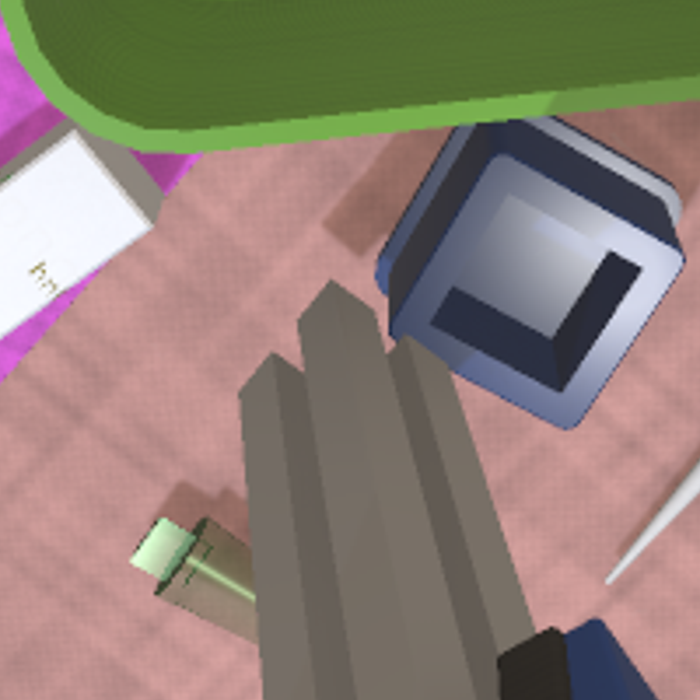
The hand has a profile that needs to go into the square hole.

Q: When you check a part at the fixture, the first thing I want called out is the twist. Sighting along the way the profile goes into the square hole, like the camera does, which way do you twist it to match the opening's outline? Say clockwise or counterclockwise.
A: counterclockwise
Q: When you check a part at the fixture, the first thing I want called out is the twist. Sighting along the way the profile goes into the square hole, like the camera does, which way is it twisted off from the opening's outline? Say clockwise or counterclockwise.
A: clockwise
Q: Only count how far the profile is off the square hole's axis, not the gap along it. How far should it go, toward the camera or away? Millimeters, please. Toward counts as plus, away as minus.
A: +9.8 mm
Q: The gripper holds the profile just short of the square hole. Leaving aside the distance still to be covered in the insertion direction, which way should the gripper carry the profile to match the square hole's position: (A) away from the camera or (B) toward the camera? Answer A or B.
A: B
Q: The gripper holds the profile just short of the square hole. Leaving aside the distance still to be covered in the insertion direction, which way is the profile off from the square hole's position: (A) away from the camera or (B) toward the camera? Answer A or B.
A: A
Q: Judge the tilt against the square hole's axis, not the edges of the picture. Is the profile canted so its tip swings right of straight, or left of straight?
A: Left
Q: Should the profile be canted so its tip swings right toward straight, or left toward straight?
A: Right
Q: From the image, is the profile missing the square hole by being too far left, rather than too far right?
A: Yes
